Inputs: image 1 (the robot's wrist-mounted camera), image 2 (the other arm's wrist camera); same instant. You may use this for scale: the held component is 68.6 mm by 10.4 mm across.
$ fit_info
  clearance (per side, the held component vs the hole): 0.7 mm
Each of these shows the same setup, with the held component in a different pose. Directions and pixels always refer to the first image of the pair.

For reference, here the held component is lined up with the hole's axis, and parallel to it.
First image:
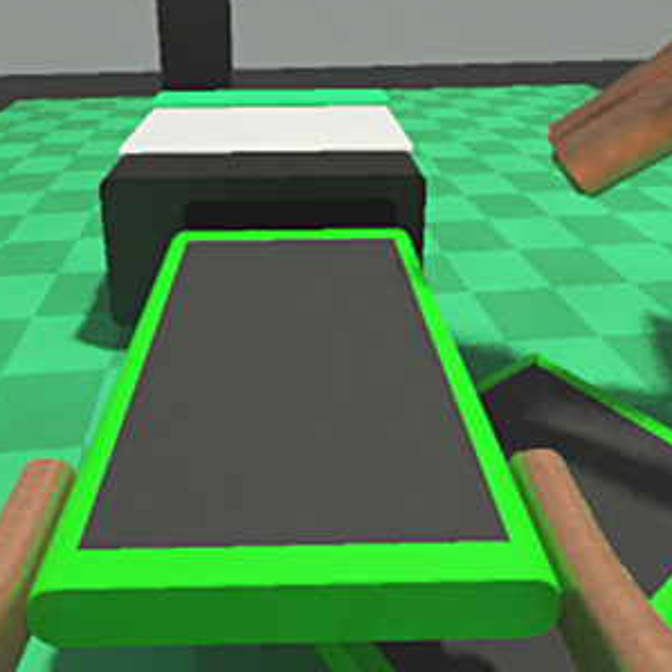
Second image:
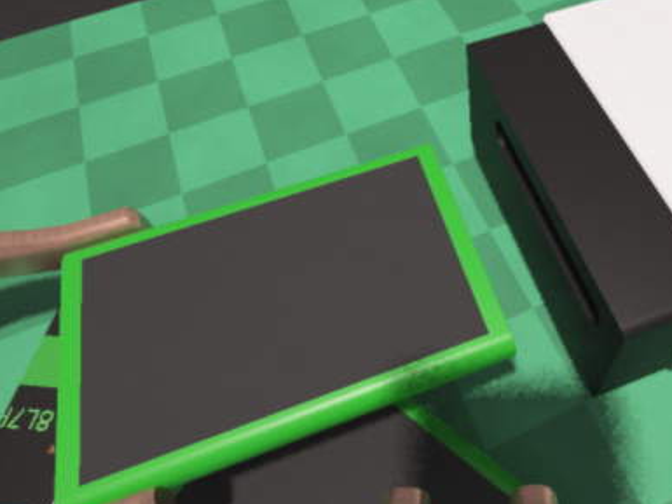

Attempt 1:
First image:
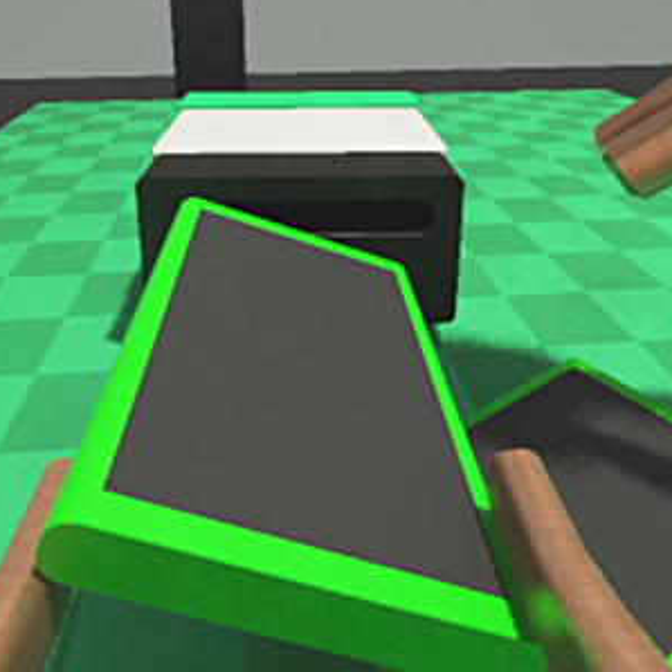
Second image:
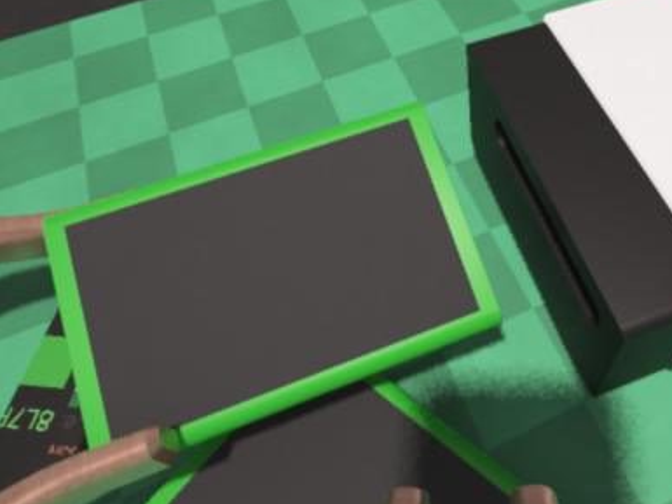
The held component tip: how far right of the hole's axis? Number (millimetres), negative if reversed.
-11

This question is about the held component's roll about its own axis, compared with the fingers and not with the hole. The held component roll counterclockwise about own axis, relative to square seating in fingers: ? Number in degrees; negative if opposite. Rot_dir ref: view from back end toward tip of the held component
-20

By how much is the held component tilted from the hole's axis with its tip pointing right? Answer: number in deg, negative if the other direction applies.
-1

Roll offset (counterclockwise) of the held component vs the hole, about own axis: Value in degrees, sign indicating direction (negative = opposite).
-20

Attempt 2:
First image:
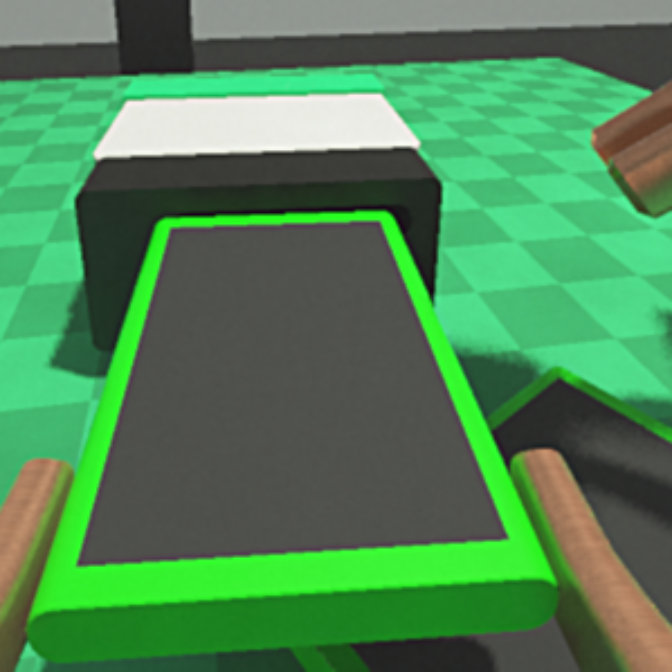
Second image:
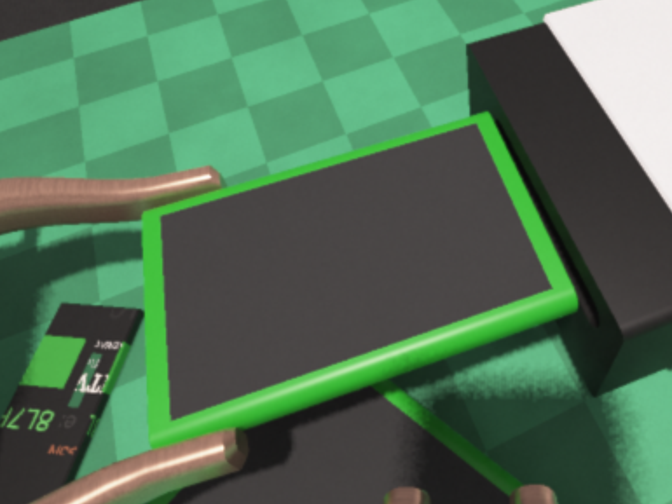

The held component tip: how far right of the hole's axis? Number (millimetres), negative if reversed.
-5

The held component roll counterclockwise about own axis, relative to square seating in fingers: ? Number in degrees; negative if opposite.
0

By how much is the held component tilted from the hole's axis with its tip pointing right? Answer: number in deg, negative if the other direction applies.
1

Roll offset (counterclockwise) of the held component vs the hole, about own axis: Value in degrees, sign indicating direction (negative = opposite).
0

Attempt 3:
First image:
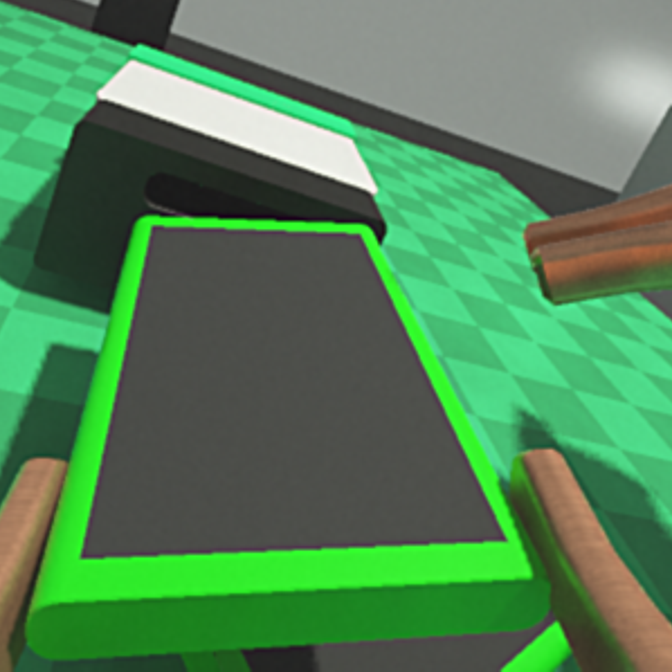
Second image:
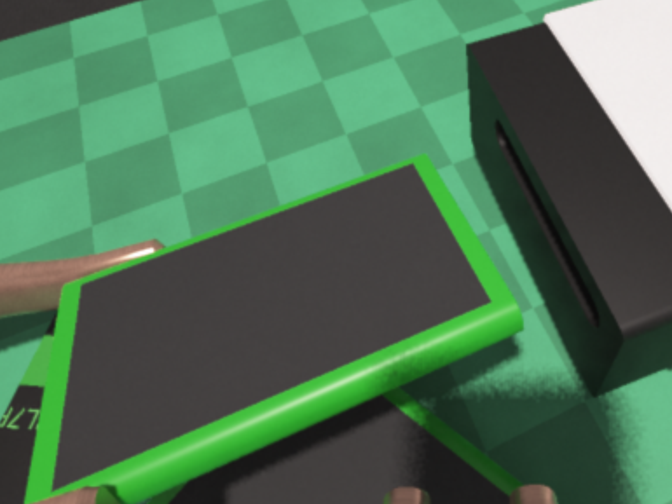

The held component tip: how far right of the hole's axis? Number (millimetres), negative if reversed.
2

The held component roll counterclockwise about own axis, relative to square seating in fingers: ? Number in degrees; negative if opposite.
-6

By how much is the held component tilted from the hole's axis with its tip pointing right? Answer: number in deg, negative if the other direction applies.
-3

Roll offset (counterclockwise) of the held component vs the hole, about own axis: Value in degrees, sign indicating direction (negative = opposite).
16

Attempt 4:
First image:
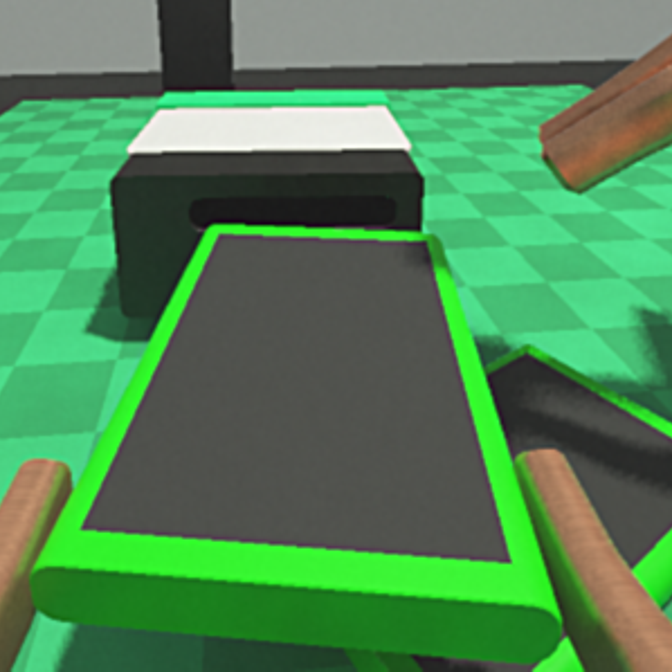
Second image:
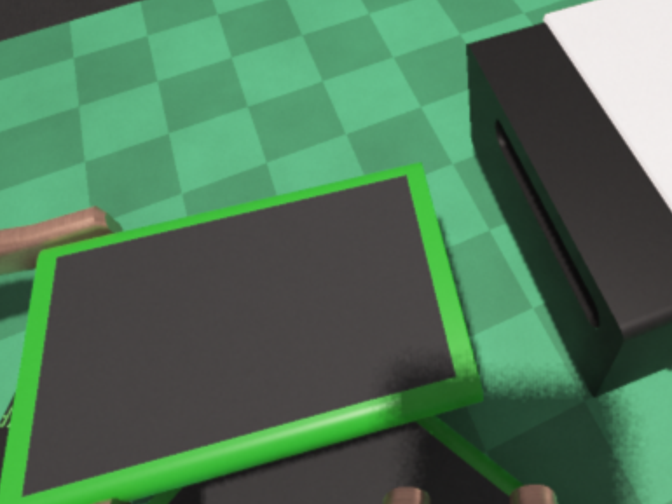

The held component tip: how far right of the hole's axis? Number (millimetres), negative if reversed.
8

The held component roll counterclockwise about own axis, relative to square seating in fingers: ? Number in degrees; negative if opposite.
-1

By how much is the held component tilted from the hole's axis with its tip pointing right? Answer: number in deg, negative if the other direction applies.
6

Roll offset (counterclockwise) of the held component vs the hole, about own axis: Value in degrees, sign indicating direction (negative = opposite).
-1
